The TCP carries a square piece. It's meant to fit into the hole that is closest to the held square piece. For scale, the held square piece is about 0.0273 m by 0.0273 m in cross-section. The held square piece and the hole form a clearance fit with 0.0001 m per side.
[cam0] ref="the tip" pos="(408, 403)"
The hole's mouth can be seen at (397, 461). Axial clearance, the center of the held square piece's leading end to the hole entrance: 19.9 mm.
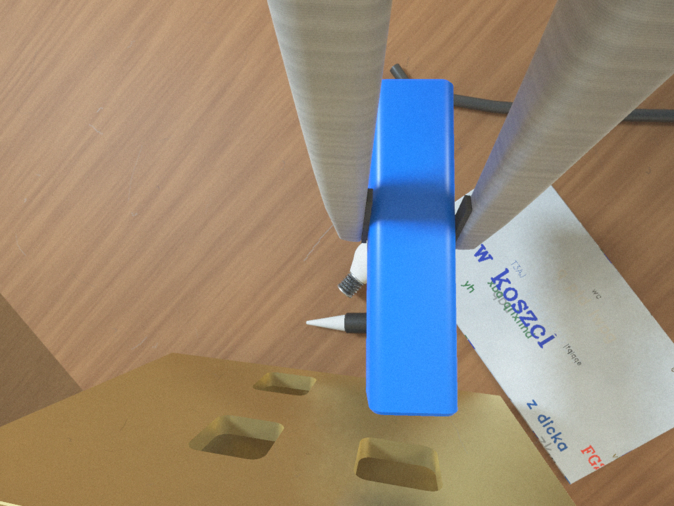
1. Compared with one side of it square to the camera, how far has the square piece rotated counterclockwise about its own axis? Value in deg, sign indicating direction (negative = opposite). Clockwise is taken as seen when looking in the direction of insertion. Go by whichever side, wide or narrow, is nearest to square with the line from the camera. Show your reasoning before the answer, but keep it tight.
Across its tip, its midline runs from (370, 402) to (445, 404)
Square to the camera, that would run from (371, 400) to (446, 405)
So it's rolled about 9° counterclockwise
Answer: 9
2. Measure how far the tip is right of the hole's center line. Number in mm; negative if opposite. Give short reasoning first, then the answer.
Tip at (408, 403), hole at (397, 461)
Gap along the axis ≈ 19.9 mm
Pushed straight in, it lands at (403, 462)
Its miss has a component of 6.1 px right
Scale that way ≈ 3.07 px/mm
Offset = 6.1 / 3.07 = 2.0 mm
Answer: 2.0
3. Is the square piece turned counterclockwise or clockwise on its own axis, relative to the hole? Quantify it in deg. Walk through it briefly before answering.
Across its tip, its midline runs from (370, 402) to (445, 404)
Matched to the hole, that would run from (371, 400) to (446, 405)
So it's rolled about 8° counterclockwise
Answer: Counterclockwise, 8°
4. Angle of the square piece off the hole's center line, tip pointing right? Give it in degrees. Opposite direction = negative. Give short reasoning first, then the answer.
Tip at (408, 403)
50 mm back along its center line: (407, 253)
If it were straight, that would be at (419, 253)
The difference has a component of 11.9 px left
At about 3.01 px/mm, that's 11.9 / 3.01 = 4.0 mm
Its tail end leans asin(4.0 / 50) = 5° that way, so its tip points right
Answer: 5
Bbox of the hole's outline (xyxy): [351, 435, 444, 494]
